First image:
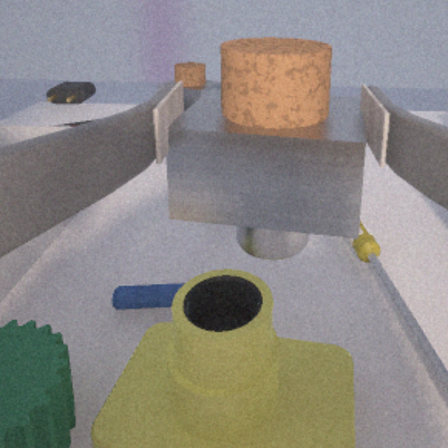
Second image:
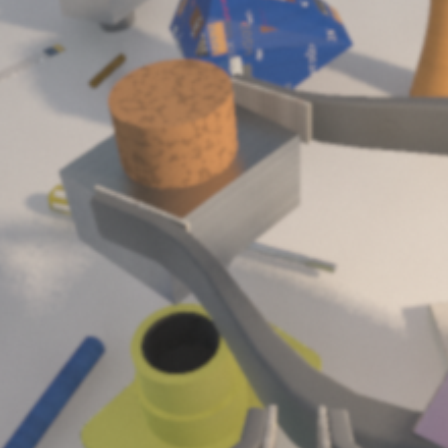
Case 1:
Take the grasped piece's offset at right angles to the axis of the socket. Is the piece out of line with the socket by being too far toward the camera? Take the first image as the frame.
No
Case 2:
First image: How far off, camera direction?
1.0 mm too far from the camera.
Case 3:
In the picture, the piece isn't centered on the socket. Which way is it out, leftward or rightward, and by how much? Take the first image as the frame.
Rightward, 14.1 mm
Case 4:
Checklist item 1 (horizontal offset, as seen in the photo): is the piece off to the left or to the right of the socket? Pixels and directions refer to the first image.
Right
